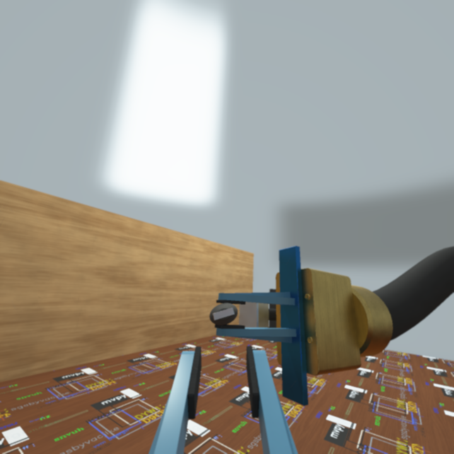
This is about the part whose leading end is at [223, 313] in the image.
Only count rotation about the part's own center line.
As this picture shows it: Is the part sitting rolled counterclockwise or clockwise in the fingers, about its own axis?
Counterclockwise

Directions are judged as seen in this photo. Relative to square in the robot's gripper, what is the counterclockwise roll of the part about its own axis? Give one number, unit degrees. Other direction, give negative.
19
